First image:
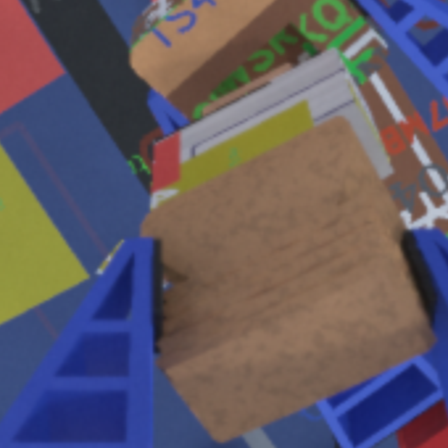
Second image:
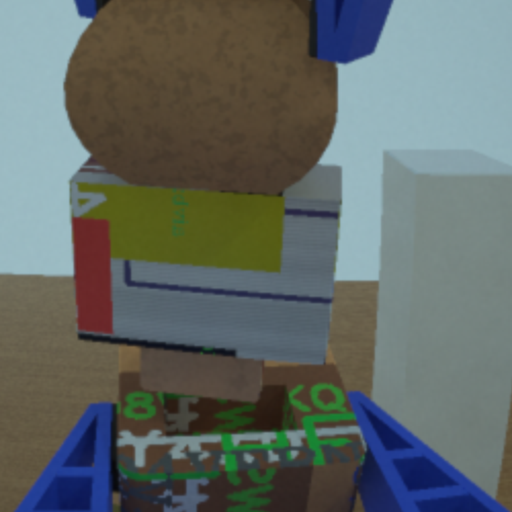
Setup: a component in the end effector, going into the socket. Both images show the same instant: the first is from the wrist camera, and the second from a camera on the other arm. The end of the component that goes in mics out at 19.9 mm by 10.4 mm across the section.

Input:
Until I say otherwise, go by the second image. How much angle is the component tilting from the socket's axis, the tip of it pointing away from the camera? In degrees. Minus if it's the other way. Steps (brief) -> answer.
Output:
If it were straight, the component would be seen about 53° from end-on
It's seen about 55° from end-on
Its back end leans 55 - 53 = 2° farther from the camera, so its tip points closer to the camera
Final answer: -2
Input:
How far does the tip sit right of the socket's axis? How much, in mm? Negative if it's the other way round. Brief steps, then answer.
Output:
Tip at (204,379), socket at (228,410)
Gap along the axis ≈ 6.7 mm
Pushed straight in, it lands at (203,409)
Its miss has a component of 25.2 px left
Scale that way ≈ 5.68 px/mm
Offset = 25.2 / 5.68 = 4.4 mm
Final answer: -4.4
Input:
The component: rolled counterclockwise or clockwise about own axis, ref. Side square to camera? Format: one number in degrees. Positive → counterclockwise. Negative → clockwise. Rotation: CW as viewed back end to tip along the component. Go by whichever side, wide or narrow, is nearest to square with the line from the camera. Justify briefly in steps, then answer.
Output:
Across its tip, its midline runs from (150,373) to (259,385)
Square to the camera, that would run from (149,378) to (259,380)
So it's rolled about 8° clockwise
Final answer: -8
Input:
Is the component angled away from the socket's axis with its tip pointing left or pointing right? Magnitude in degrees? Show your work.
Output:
Tip at (204,379)
50 mm back along its center line: (210,93)
If it were straight, that would be at (209,97)
The difference has a component of 0.1 px right
At about 6.88 px/mm, that's 0.1 / 6.88 = 0.0 mm
Its back end leans asin(0.0 / 50) = 0° that way
Final answer: 0°
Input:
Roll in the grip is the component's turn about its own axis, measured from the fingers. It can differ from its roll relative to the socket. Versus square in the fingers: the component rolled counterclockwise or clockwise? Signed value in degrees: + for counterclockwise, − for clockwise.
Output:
29
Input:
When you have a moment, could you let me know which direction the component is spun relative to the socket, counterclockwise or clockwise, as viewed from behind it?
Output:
Clockwise
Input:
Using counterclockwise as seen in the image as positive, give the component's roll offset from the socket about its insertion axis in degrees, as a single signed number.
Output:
-14
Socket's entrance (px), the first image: (271,77)
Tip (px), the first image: (257,103)
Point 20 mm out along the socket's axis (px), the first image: (282,120)
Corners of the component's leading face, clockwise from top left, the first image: (205,105), (287,63), (309,101), (228,143)
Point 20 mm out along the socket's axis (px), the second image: (233,315)
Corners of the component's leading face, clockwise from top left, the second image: (156,358), (261,369), (255,402), (144,389)
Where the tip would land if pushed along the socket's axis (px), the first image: (254,90)
